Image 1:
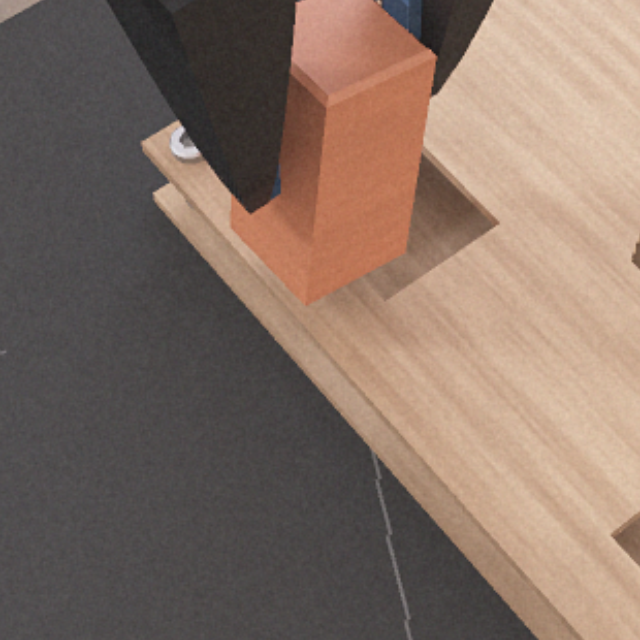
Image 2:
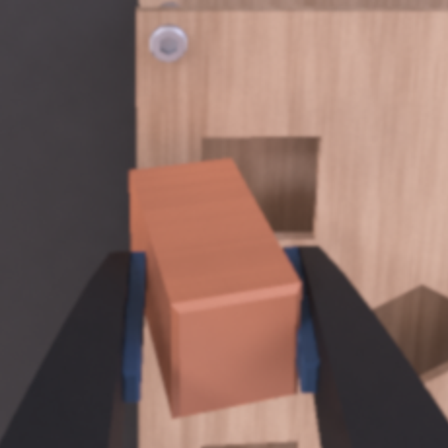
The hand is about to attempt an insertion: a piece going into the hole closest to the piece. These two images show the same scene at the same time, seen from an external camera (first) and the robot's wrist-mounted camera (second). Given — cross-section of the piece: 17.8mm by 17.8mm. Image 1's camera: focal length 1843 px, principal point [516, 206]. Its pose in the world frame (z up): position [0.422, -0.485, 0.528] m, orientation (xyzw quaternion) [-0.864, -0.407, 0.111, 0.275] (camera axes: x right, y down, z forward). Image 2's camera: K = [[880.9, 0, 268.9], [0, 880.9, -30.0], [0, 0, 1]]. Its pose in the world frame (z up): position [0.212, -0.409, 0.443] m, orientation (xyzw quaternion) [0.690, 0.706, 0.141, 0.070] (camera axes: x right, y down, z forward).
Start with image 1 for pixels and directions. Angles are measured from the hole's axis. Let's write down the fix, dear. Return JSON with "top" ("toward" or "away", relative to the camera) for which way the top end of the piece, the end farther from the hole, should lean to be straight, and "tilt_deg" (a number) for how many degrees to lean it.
{"top": "toward", "tilt_deg": 9}
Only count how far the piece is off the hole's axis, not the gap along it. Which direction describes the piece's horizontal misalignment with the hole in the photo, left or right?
Left
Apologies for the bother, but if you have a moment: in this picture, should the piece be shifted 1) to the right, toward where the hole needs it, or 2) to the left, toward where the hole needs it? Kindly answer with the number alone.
1
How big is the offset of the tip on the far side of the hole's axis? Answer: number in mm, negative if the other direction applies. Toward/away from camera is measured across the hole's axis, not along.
-8.1
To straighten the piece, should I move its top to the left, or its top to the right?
Top to the left
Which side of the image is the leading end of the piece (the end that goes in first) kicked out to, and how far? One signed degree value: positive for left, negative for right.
8°
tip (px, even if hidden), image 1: [317, 244]
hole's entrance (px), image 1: [397, 213]
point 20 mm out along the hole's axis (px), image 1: [394, 133]
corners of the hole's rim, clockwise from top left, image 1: [295, 204], [409, 131], [500, 223], [384, 301]
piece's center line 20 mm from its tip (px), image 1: [328, 145]
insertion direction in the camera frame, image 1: [-0.03, 0.56, 0.82]
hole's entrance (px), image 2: [259, 189]
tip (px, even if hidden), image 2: [180, 207]
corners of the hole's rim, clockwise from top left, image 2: [201, 137], [321, 135], [314, 239], [199, 242]
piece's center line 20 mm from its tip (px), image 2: [205, 272]
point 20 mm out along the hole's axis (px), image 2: [270, 255]
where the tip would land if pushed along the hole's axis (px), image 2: [180, 191]
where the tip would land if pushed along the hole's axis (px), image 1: [319, 265]
